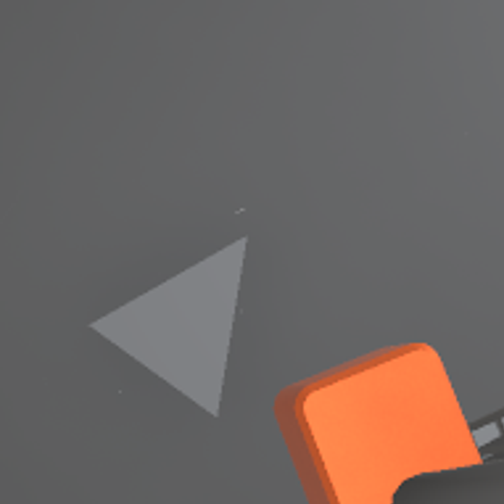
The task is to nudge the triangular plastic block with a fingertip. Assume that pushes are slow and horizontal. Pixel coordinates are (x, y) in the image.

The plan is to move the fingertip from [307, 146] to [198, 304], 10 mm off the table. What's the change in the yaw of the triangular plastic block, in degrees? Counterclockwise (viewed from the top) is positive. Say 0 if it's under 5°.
0
